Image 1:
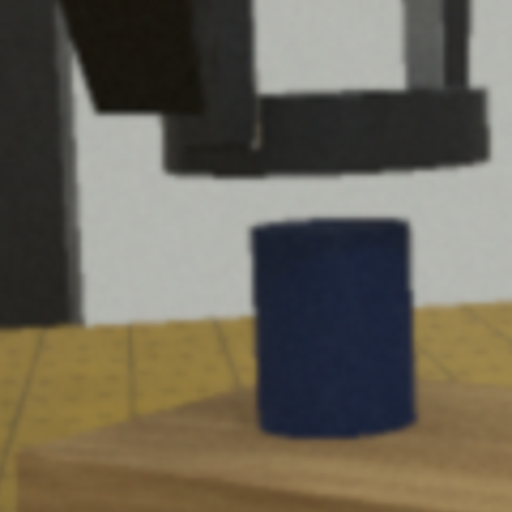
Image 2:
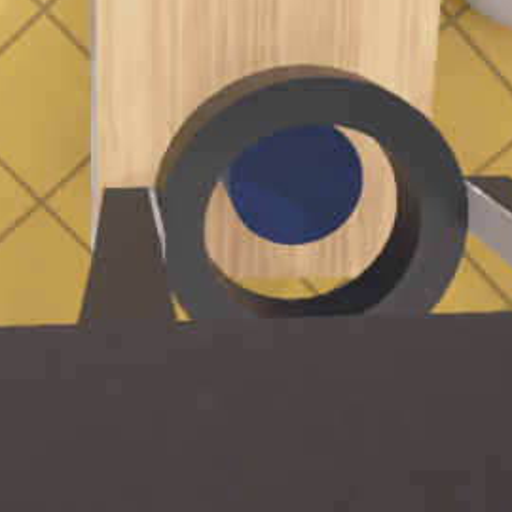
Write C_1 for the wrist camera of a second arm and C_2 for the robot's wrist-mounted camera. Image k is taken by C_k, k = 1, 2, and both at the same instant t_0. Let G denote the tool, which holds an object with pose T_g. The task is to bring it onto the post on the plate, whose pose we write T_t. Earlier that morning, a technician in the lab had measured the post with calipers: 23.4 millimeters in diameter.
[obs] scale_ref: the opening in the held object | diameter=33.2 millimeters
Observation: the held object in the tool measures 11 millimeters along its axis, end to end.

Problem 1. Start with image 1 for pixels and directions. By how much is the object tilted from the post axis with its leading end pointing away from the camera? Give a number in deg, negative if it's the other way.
0

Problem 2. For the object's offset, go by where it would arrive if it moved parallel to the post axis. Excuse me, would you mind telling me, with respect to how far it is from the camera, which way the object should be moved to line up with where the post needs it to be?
Nearer the camera

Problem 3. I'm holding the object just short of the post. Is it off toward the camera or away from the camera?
It's off away from the camera.
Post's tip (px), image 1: (330, 224)
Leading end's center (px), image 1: (327, 166)
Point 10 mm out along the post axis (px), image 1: (327, 156)
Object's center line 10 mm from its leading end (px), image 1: (325, 97)
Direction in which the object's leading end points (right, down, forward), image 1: [0.04, 1.00, 0.07]
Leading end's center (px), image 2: (296, 206)
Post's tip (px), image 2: (295, 182)
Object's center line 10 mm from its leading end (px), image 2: (311, 227)
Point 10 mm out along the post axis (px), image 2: (310, 201)
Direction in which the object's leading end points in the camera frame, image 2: [0.01, -0.23, 0.97]
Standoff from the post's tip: 8.4 mm
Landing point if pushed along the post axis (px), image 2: (285, 190)
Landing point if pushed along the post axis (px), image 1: (329, 223)
